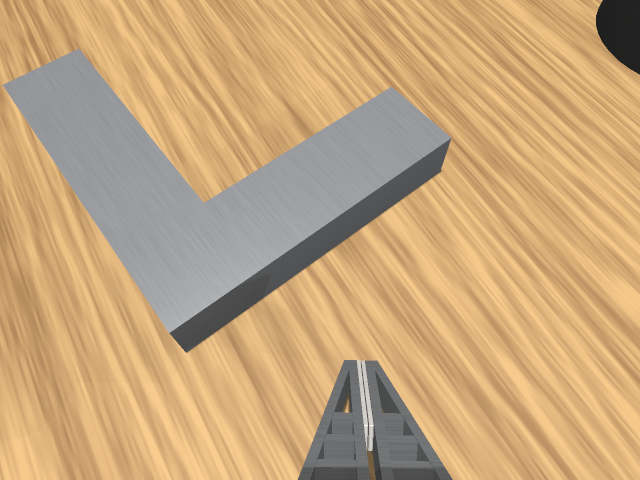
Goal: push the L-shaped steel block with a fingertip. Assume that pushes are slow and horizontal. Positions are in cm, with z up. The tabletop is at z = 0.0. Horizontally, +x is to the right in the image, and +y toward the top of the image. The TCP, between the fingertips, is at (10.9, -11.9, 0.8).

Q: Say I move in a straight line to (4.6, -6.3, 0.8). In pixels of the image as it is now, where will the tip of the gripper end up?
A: (154, 197)

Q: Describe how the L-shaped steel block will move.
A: It slides, and turns clockwise by about 25° (seen from above).
